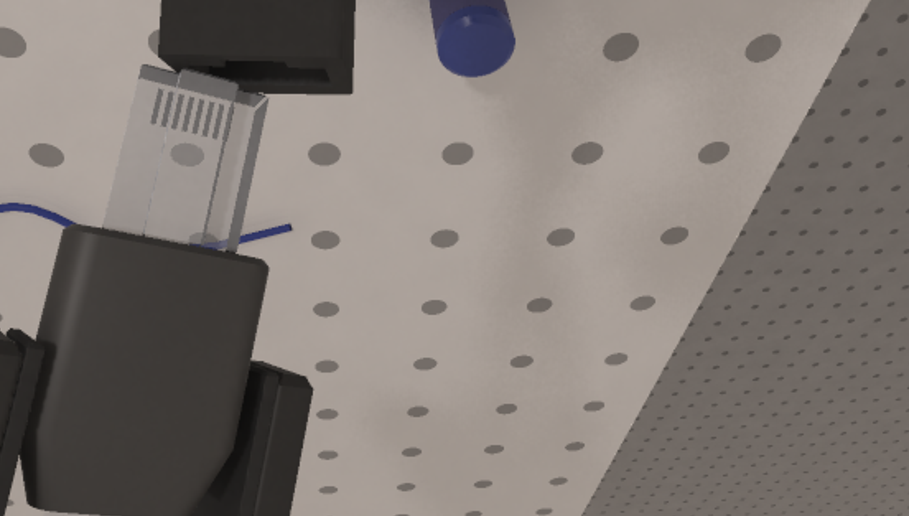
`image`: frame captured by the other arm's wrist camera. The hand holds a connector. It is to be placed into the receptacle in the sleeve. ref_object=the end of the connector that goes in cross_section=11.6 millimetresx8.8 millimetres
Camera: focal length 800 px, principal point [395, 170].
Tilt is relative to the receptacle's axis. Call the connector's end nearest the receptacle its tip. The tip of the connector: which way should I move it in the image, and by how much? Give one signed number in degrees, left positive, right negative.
9°
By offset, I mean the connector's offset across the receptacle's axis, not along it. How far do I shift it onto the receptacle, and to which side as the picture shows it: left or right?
6 mm to the right
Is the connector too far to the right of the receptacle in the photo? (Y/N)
N
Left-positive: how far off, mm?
6 mm
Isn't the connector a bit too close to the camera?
No
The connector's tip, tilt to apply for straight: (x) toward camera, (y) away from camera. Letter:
x
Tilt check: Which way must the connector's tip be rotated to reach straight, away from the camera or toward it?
The tip must be rotated 2° toward the camera.
